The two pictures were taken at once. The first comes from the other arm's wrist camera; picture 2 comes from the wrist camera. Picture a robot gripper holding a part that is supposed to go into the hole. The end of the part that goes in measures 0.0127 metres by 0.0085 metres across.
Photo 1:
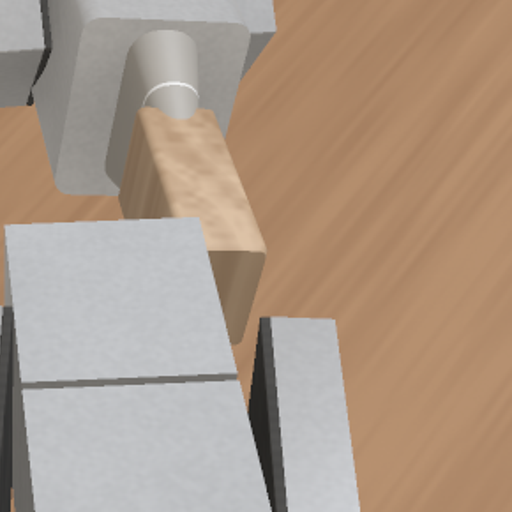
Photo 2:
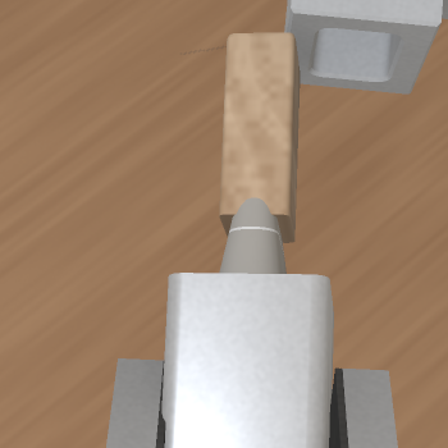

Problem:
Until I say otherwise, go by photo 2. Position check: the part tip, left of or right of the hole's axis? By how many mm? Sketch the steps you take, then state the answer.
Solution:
Tip at (264, 53), hole at (354, 56)
Gap along the axis ≈ 0.7 mm
Pushed straight in, it lands at (265, 47)
Its miss has a component of 89.5 px left
Scale that way ≈ 7.83 px/mm
Offset = 89.5 / 7.83 = 11.4 mm
=> Left, 11.4 mm
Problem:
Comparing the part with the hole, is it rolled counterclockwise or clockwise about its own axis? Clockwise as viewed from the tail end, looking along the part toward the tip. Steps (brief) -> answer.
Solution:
Across its tip, its midline runs from (233, 53) to (296, 52)
Matched to the hole, that would run from (233, 51) to (296, 54)
So it's rolled about 7° counterclockwise
=> Counterclockwise
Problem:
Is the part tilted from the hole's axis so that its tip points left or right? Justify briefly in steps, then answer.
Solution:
Tip at (264, 53)
30 mm back along its center line: (256, 280)
If it were straight, that would be at (241, 279)
The difference has a component of 15.2 px right
At about 8.09 px/mm, that's 15.2 / 8.09 = 1.9 mm
Its tail end leans asin(1.9 / 30) = 4° that way, so its tip points left
=> Left
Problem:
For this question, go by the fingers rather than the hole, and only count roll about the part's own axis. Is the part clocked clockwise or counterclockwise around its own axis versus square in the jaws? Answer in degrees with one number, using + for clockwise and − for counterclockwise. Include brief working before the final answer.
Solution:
Across its tip, its midline runs from (233, 53) to (296, 52)
Square in the fingers, that would run from (233, 51) to (296, 54)
So it's rolled about 7° counterclockwise
=> -7
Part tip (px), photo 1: (213, 299)
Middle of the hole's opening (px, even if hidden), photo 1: (97, 308)
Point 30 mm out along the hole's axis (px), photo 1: (67, 129)
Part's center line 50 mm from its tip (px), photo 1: (121, 25)
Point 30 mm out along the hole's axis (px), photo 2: (333, 283)
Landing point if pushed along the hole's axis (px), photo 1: (214, 303)
